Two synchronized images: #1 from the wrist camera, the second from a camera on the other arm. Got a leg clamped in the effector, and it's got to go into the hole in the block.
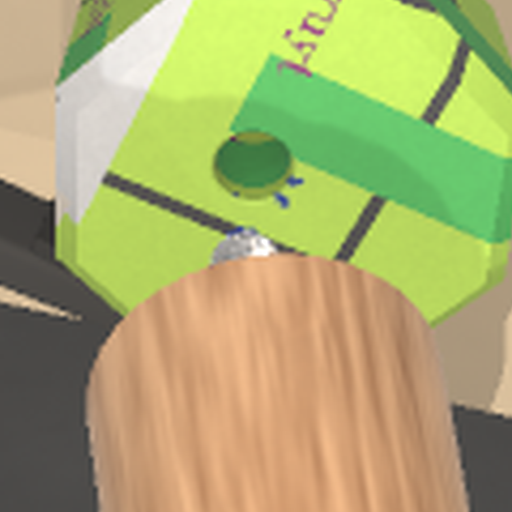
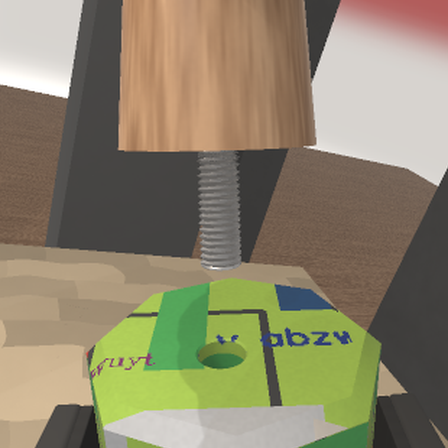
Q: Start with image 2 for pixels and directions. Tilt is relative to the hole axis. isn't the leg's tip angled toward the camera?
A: yes
